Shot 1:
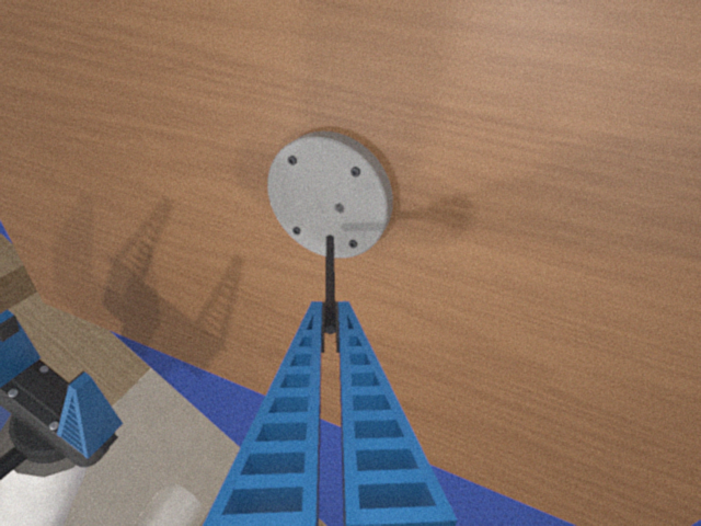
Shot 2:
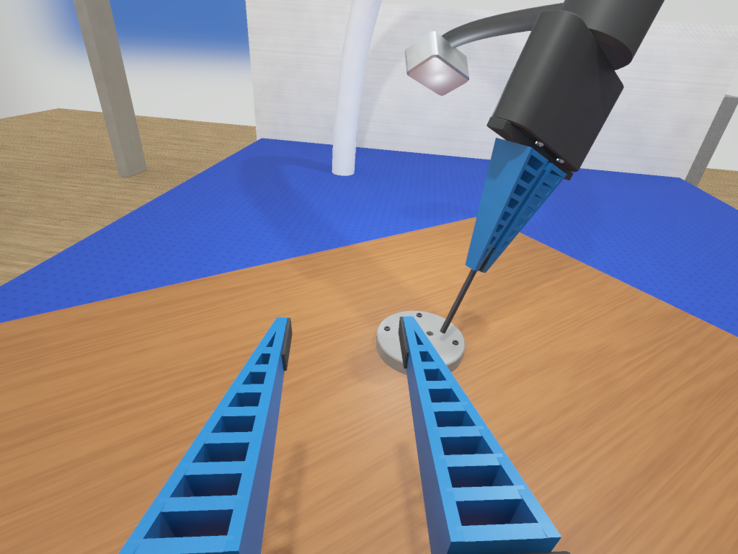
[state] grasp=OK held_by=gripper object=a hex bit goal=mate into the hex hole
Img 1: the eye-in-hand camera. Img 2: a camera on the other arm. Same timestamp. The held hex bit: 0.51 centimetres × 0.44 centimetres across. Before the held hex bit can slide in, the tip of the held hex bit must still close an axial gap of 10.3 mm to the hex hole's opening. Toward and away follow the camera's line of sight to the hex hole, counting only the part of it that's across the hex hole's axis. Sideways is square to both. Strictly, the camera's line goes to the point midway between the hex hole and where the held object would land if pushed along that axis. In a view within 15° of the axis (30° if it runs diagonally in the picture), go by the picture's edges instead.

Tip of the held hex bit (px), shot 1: [330, 238]
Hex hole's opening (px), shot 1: [339, 208]
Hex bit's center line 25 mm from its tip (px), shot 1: [330, 266]
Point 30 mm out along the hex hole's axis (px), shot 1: [315, 235]
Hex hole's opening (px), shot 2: [429, 333]
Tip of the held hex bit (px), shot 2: [442, 332]
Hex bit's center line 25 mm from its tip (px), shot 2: [456, 303]
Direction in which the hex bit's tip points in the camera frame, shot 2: [-0.39, 0.88, 0.26]
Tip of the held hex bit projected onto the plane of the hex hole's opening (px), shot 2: [440, 342]
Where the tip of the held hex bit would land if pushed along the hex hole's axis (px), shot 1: [337, 229]
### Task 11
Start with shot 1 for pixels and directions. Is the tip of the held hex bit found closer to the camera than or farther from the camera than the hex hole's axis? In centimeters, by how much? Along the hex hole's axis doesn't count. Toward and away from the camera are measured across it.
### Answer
1.12 cm farther
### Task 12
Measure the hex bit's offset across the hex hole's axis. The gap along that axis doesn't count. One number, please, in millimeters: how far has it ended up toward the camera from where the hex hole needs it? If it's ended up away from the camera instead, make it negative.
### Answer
-11.2 mm
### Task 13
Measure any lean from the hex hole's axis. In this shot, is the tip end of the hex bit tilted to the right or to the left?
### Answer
It's tilted to the left.
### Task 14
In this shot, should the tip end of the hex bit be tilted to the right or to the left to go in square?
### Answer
It should be tilted to the right.
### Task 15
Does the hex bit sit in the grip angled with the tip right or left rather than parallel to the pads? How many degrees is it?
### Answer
0°
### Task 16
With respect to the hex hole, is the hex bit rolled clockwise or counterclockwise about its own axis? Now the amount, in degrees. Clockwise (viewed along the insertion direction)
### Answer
Hard to tell from this view: somewhere between 26° clockwise and 7° counterclockwise. A closer look or another angle would help.
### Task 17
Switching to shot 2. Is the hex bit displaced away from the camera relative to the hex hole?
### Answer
No
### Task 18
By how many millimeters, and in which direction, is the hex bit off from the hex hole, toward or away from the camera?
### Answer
9.0 mm toward the camera
